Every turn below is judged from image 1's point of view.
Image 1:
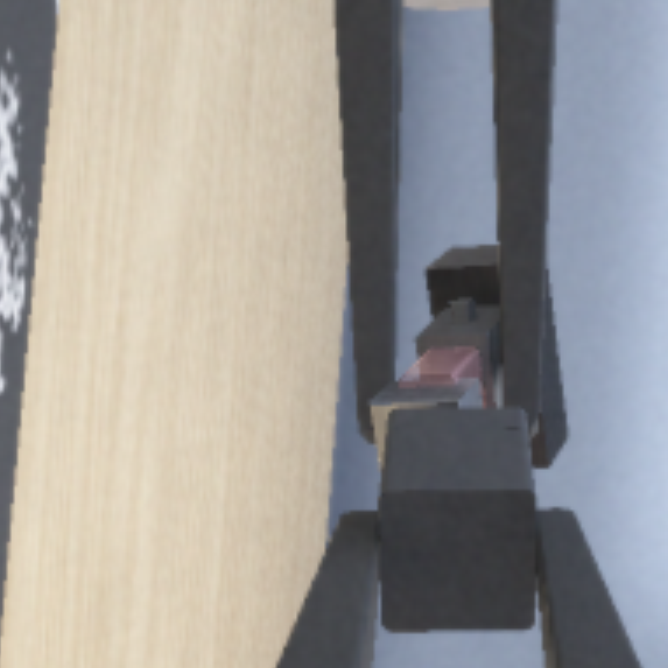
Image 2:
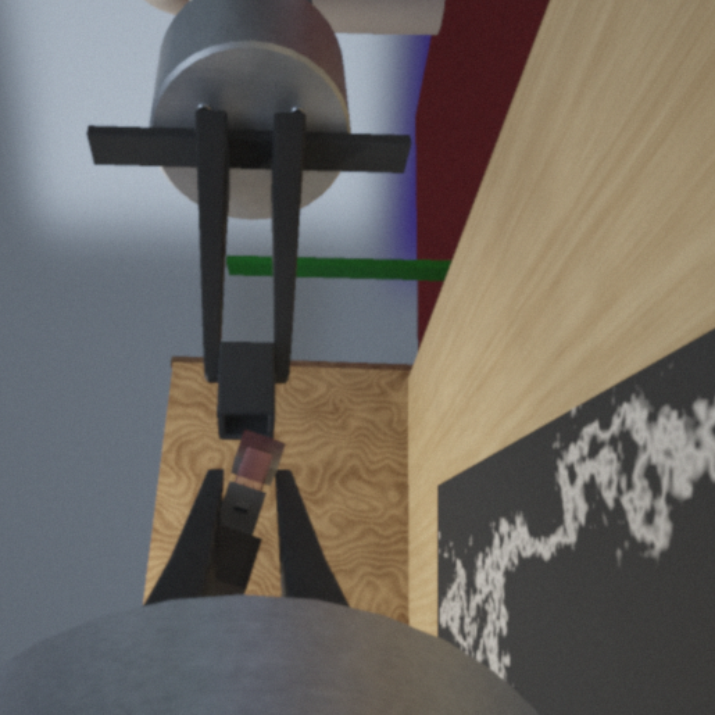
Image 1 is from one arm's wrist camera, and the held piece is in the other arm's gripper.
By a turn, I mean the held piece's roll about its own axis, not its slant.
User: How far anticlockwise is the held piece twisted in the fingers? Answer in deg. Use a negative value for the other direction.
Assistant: 7

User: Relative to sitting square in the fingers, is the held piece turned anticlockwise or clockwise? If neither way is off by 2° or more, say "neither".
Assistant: Anticlockwise
